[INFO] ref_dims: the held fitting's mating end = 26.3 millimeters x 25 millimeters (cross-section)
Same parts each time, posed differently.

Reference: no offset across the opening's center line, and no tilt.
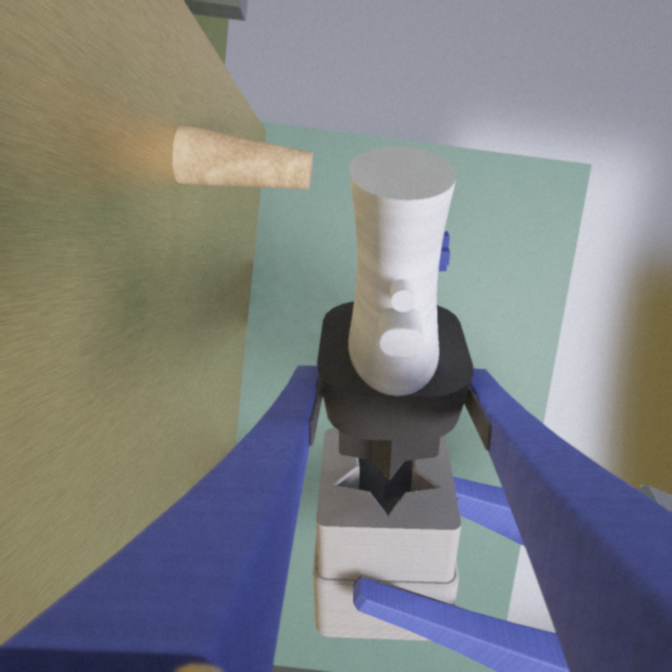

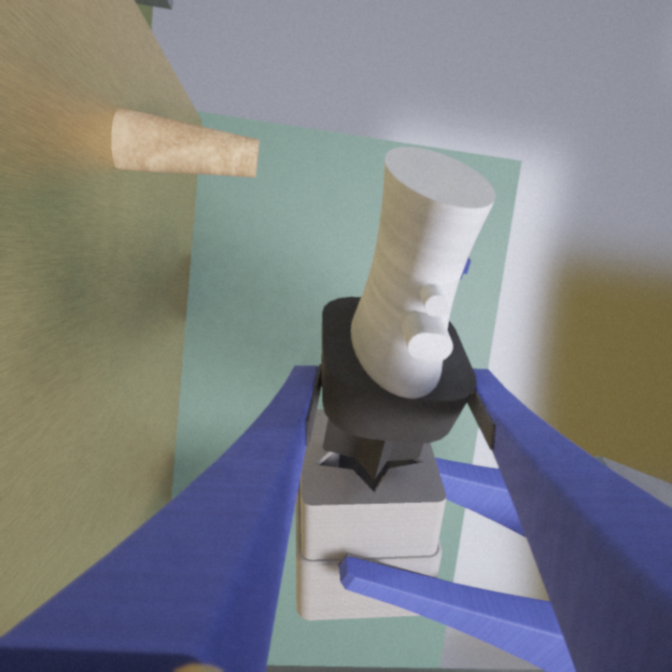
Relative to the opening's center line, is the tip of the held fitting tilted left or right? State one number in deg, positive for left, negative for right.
7
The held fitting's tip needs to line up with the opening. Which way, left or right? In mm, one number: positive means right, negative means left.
-0.4
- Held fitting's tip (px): [369, 444]
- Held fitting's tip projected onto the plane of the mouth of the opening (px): [368, 456]
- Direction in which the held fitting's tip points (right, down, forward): [-0.16, 0.85, 0.51]

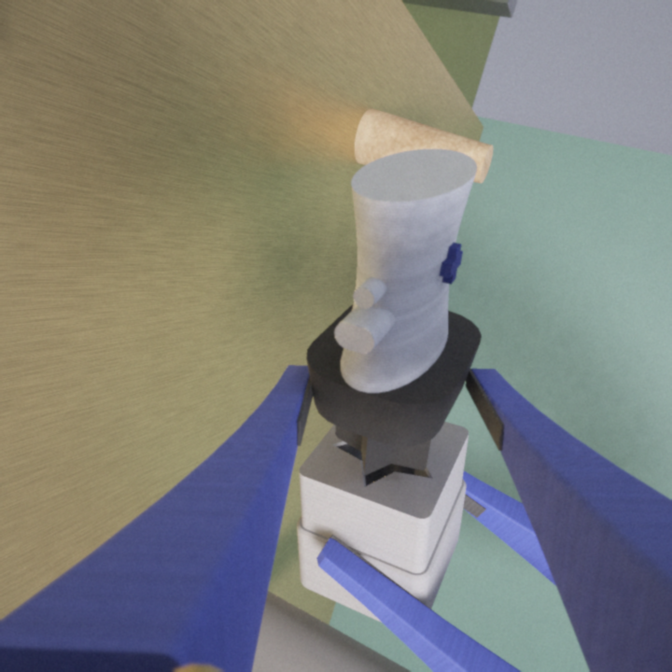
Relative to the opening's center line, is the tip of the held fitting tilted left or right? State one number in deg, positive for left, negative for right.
3
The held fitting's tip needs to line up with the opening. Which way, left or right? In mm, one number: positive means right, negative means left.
0.7
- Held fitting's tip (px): [384, 444]
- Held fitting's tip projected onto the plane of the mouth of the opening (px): [384, 455]
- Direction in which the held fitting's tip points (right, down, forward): [-0.05, 0.85, 0.53]

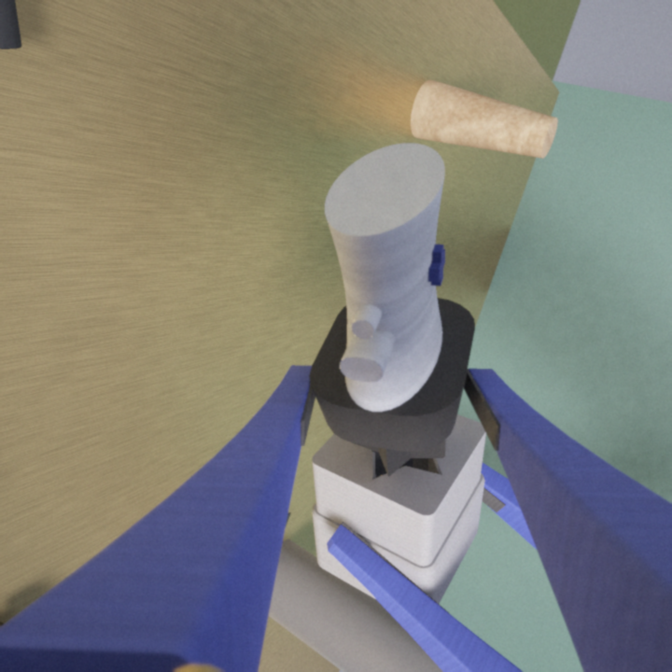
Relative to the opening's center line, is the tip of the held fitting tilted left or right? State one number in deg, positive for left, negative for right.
-3
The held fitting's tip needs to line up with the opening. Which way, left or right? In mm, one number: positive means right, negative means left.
0.4
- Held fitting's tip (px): [399, 439]
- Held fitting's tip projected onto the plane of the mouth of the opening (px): [399, 448]
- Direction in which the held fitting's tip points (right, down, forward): [0.10, 0.79, 0.61]

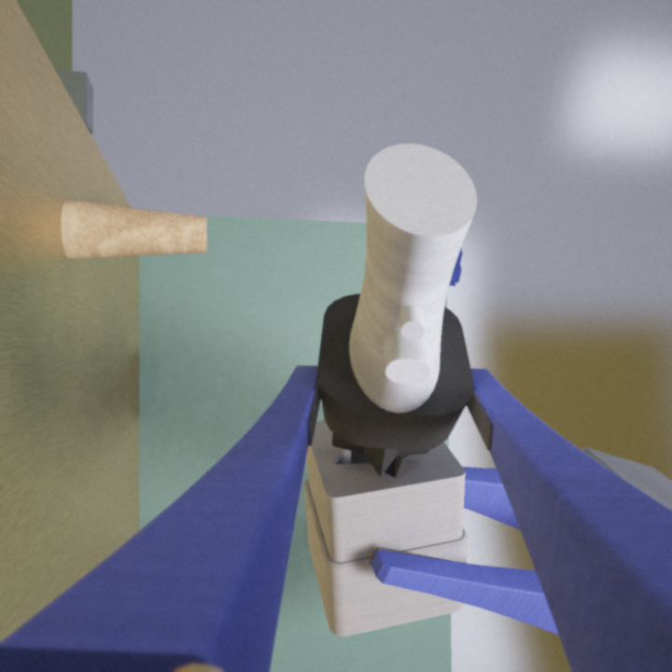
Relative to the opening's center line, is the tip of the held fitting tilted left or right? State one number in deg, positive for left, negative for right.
7
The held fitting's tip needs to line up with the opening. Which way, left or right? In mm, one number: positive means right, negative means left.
-0.3
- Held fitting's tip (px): [379, 438]
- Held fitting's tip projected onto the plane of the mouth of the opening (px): [380, 450]
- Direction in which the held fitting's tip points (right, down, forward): [-0.06, 0.78, 0.62]

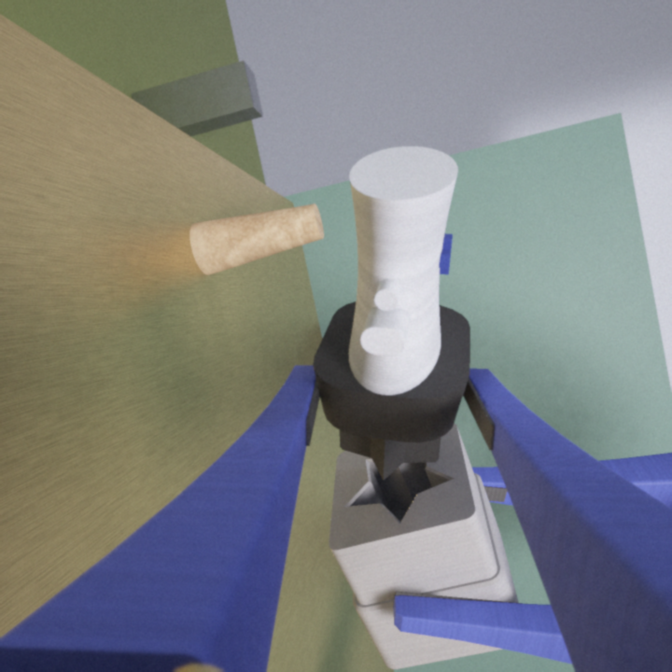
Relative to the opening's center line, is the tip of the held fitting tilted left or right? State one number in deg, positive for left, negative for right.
19
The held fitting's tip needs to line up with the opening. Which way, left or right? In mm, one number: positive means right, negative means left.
-1.8
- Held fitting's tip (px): [390, 445]
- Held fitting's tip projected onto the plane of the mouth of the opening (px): [398, 465]
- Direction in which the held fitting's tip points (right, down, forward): [0.01, 0.86, 0.51]

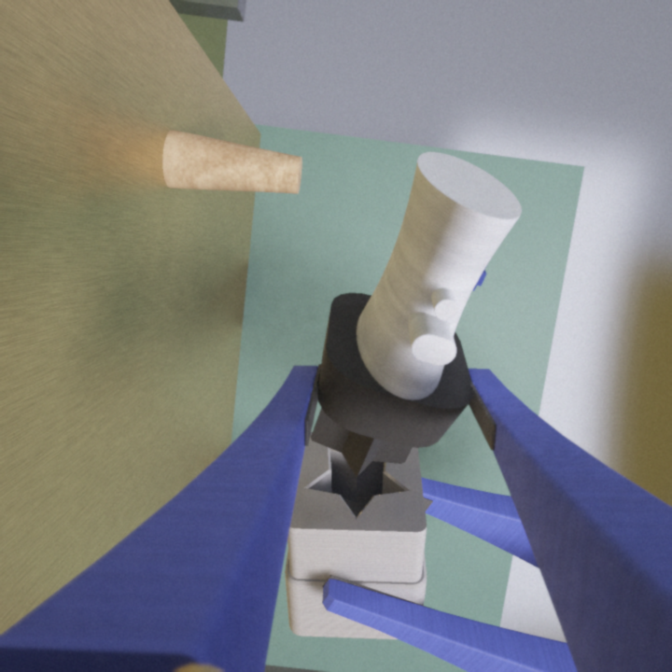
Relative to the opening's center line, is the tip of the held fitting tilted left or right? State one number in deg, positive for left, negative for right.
17
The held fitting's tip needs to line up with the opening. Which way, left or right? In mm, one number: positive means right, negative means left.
0.1
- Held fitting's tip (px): [357, 442]
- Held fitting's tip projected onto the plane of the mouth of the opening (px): [356, 482]
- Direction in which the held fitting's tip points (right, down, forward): [-0.29, 0.82, 0.50]
